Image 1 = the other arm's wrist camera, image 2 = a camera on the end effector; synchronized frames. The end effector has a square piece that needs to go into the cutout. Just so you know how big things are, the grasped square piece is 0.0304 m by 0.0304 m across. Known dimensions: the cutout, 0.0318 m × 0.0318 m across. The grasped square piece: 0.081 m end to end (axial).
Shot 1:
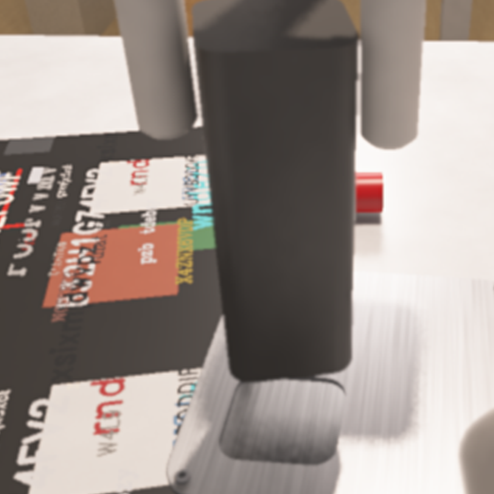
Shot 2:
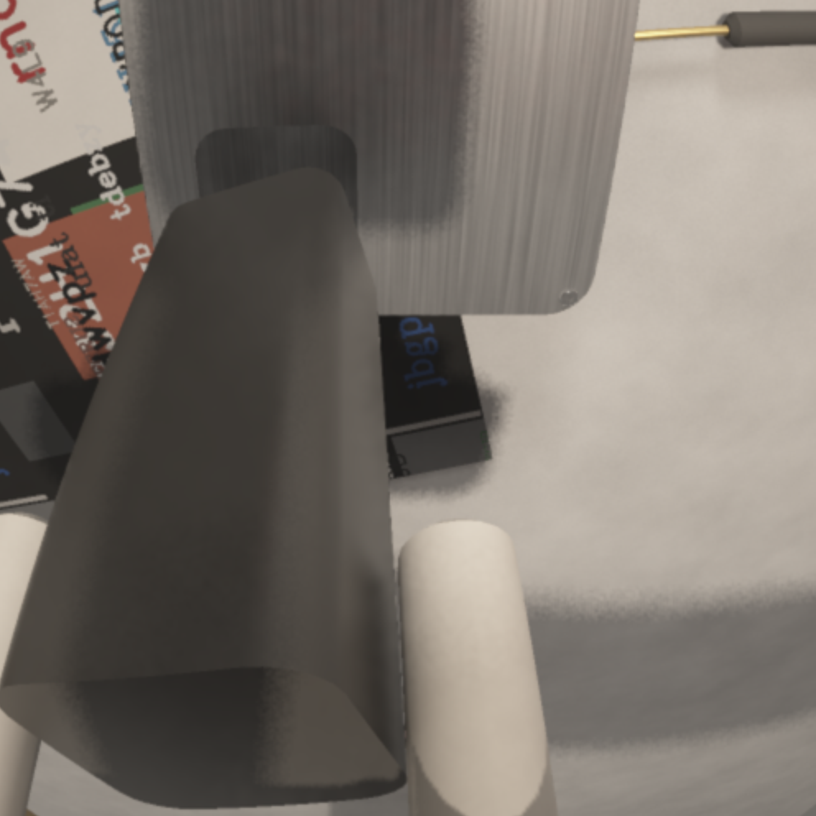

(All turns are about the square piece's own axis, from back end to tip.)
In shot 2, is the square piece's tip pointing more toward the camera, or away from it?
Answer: Away
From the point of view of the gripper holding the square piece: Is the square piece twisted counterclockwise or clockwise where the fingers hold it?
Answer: Counterclockwise
